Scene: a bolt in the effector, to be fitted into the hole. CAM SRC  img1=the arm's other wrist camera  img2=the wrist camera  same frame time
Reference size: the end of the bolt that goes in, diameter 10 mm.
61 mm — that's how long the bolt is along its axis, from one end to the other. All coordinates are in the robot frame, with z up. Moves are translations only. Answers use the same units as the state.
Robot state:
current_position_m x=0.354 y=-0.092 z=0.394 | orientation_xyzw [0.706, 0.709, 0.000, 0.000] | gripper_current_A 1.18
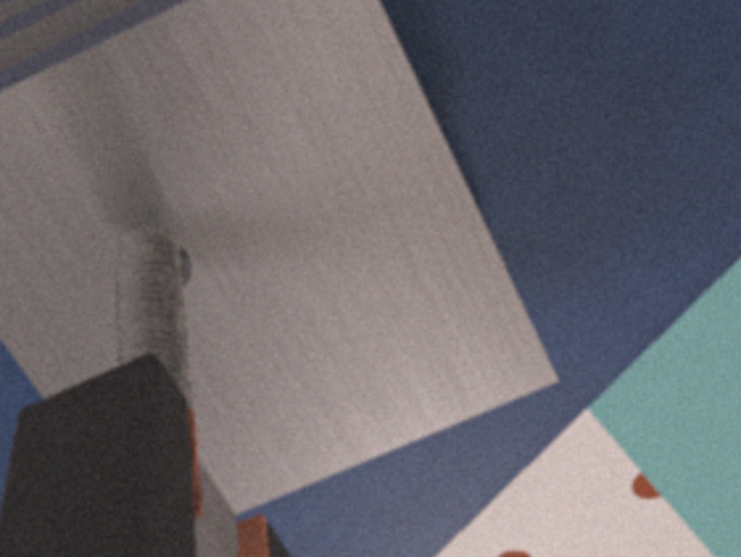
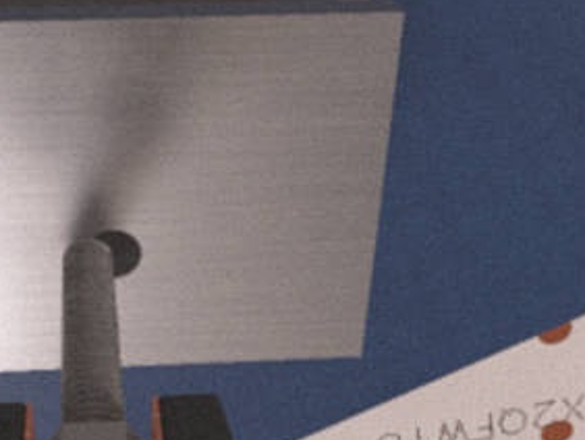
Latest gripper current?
1.18 A
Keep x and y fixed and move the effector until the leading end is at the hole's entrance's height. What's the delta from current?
x=0.000 y=0.000 z=-0.003
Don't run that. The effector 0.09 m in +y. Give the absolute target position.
x=0.354 y=-0.002 z=0.394
